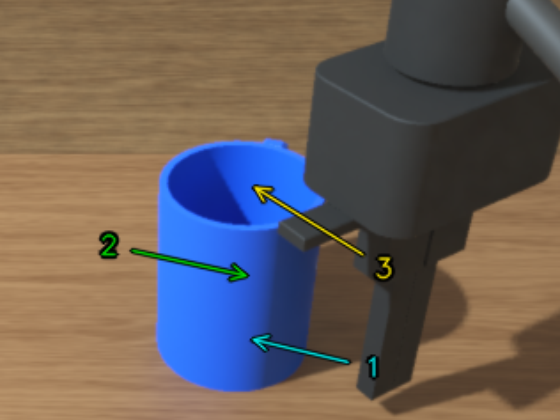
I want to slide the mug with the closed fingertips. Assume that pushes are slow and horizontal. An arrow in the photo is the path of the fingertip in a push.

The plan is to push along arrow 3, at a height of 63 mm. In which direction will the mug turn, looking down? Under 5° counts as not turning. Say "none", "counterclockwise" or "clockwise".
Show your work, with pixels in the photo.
The push goes from [362, 254] to [255, 187].
In the photo, it goes mostly left.
The center of mass is at [239, 269]. Projected to the push's height, it's at [242, 231].
The push's line passes above the center of mass.
Pushing left, above the center of mass, turns it counterclockwise.
Answer: counterclockwise
